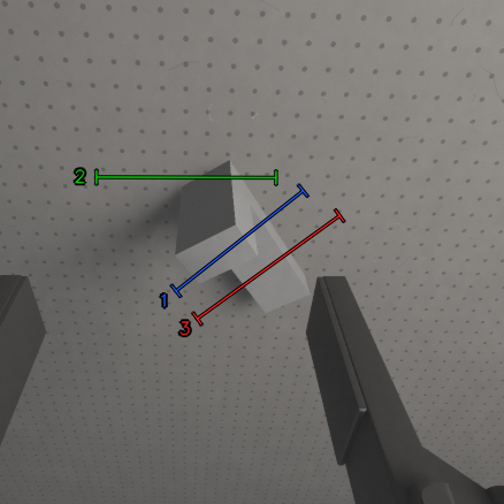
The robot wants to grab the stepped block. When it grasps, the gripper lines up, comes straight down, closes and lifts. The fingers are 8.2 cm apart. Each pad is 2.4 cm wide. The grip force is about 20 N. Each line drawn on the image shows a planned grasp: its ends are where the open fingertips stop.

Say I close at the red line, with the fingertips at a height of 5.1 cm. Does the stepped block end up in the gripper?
No
